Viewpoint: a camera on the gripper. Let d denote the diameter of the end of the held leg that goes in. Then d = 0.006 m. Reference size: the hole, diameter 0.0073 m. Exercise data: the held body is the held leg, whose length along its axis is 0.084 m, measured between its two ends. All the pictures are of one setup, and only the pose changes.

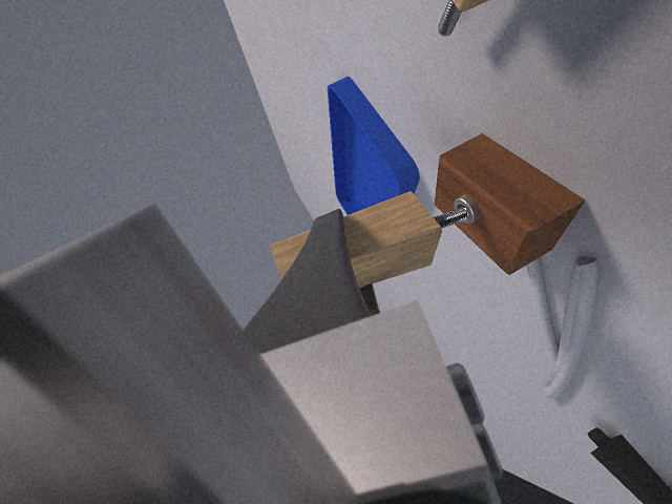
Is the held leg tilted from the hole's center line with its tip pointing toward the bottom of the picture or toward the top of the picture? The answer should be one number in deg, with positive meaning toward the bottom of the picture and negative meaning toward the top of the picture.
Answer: 9
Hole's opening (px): [462, 211]

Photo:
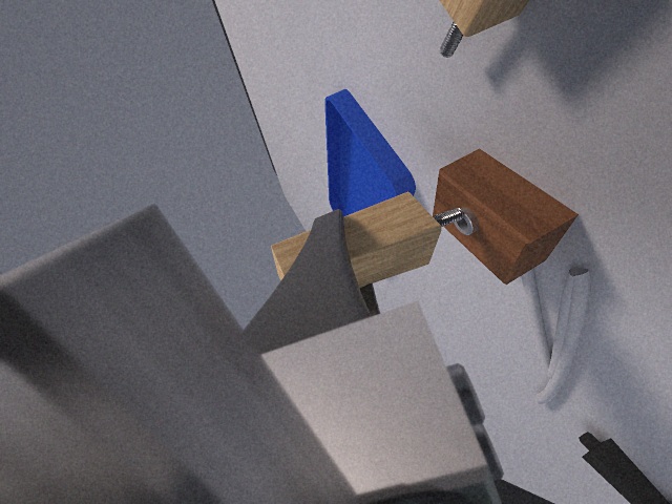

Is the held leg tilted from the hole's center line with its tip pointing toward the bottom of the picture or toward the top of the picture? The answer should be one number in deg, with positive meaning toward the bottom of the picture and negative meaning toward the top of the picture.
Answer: 7
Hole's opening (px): [462, 223]

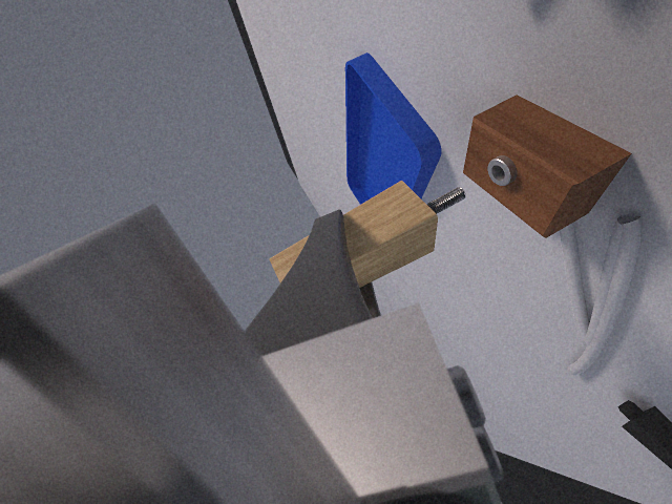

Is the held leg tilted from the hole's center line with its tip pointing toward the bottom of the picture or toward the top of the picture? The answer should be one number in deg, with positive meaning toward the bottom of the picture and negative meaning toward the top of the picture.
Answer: 0
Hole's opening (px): [498, 173]

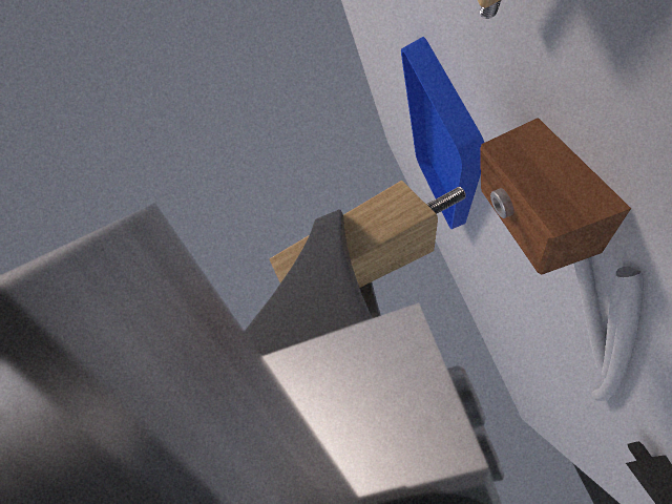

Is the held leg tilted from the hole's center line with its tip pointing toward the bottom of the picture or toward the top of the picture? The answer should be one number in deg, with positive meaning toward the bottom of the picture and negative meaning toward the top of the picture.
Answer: -5
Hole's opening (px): [497, 205]

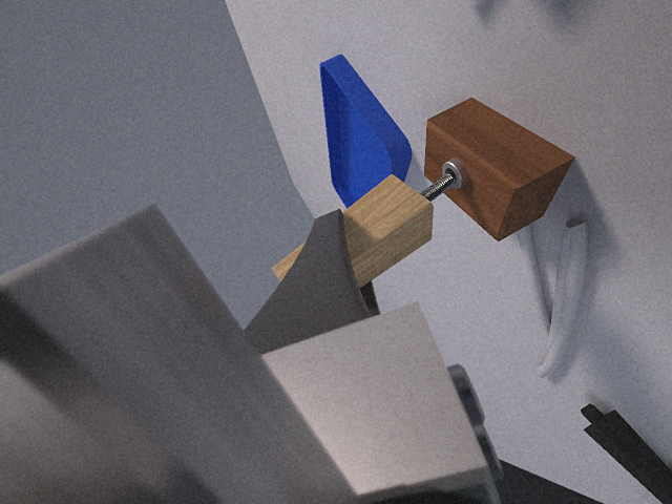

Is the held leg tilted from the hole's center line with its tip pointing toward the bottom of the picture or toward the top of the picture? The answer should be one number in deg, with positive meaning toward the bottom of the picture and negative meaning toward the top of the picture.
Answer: -8
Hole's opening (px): [450, 176]

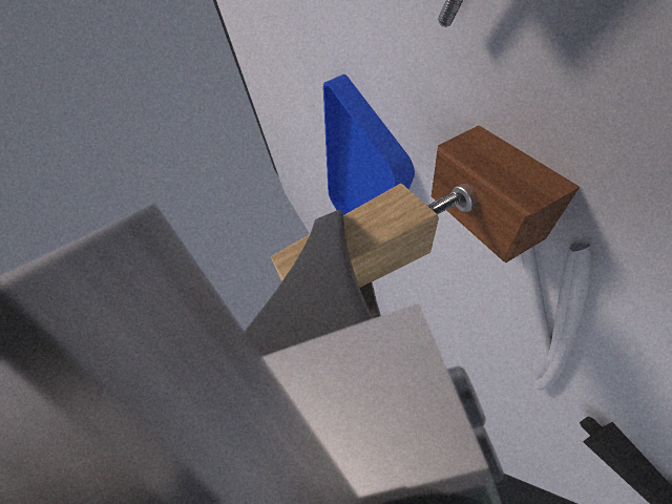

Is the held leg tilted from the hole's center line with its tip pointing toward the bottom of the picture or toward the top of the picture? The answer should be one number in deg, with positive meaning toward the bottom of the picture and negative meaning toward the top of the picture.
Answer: 0
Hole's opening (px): [460, 200]

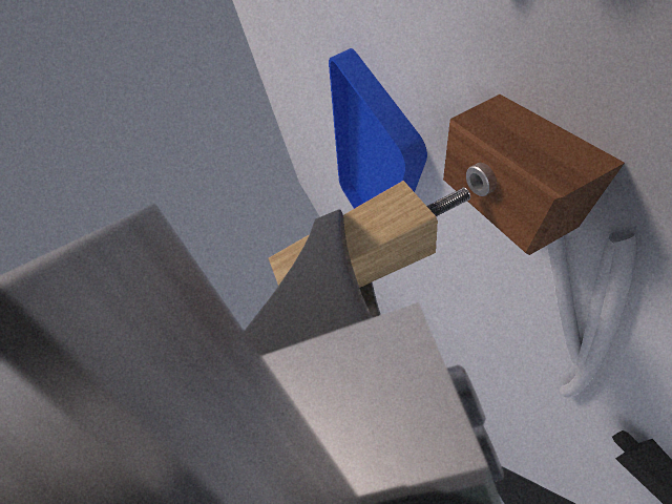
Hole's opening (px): [476, 182]

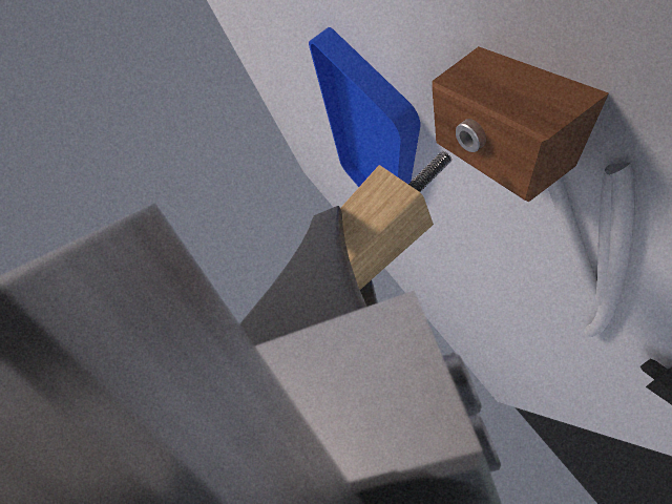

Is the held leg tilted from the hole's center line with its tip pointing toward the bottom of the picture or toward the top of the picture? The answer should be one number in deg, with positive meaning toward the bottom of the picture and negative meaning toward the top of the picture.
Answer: -8
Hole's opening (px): [466, 139]
